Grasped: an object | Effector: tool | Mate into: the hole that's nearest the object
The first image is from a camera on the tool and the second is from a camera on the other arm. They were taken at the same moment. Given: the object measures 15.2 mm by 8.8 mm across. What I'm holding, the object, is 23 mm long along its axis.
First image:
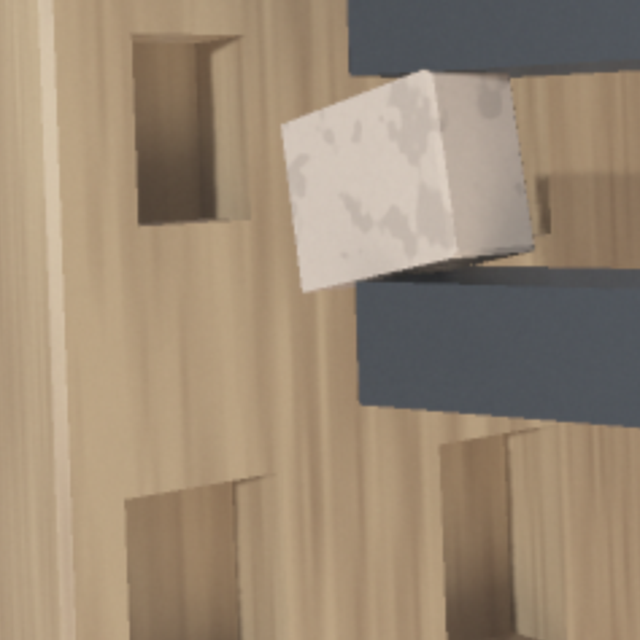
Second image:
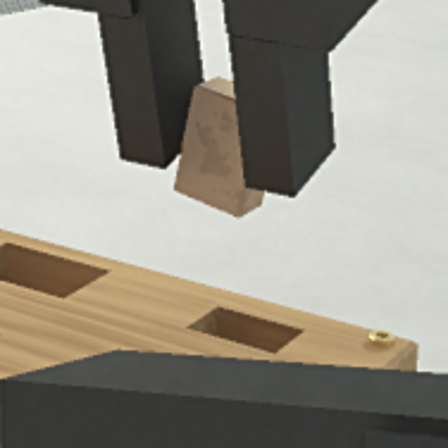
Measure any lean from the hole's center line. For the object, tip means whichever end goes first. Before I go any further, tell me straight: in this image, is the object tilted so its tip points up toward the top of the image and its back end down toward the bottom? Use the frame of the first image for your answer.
No

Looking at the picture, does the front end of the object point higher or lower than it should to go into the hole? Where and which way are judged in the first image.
lower

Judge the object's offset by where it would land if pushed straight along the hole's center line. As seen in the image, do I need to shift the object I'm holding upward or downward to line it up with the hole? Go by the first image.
upward

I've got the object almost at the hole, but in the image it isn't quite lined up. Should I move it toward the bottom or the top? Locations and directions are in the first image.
top
